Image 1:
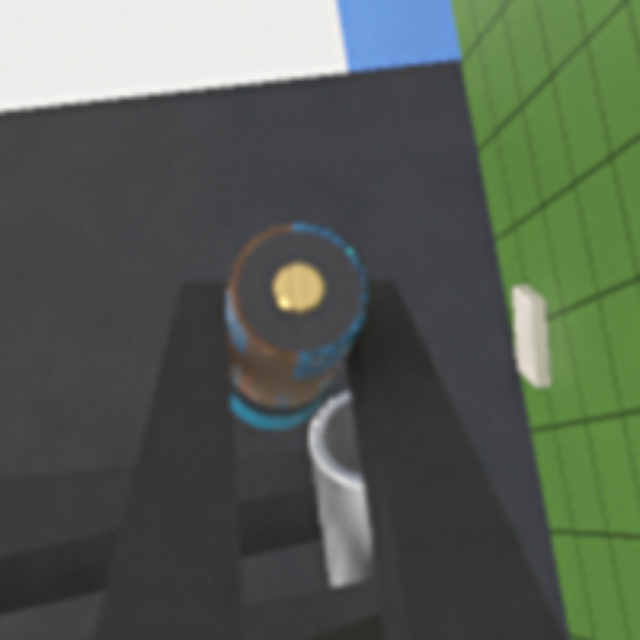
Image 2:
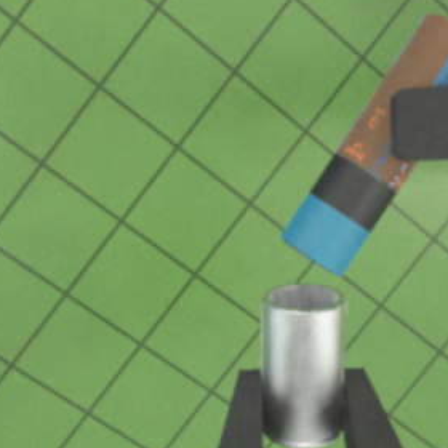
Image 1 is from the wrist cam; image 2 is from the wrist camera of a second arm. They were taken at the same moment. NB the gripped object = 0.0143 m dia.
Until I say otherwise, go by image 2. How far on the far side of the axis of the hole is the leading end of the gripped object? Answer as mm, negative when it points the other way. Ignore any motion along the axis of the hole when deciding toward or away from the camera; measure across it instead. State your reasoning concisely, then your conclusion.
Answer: Image 2: tip at [310, 257], hole at [303, 296]
Image 1: tip at [273, 376], hole at [376, 434]
Let g be the gap along the axis, d the offset away from image 2's camera, and s the offset to the right in image 2
s ≈ 1.3 mm
In image 2 it looks 7.7 mm out along the axis: 0.94 g + 0.35 d = 7.7
In image 1 it looks -13.1 mm across the axis (right is positive): 1.0 d - 0.09 s = -13.1
Solving: g = 13.0 mm, d = -13.0 mm
So: -13.0
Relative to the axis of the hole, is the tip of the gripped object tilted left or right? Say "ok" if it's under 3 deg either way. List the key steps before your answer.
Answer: Tip at [310, 257]
30 mm back along its center line: [397, 126]
If it were straight, that would be at [312, 100]
The difference has a component of 86.9 px right
At about 5.39 px/mm, that's 86.9 / 5.39 = 16.1 mm
Its back end leans asin(16.1 / 30) = 32° that way, so its tip points left
So: left
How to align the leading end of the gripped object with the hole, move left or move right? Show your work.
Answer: Tip at [310, 257], hole at [303, 296]
Gap along the axis ≈ 13.1 mm
Pushed straight in, it lands at [309, 319]
Its miss has a component of 6.0 px right
Scale that way ≈ 4.76 px/mm
Offset = 6.0 / 4.76 = 1.3 mm
So: left
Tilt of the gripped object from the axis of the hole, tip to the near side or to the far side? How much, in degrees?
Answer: near side, 12 deg
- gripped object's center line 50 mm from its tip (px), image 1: [299, 290]
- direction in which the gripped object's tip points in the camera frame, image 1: [0.03, 0.36, 0.93]
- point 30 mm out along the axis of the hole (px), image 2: [305, 159]
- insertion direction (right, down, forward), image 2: [0.00, 0.95, 0.32]
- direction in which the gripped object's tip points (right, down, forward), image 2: [-0.54, 0.83, 0.12]
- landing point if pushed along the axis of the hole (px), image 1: [283, 441]
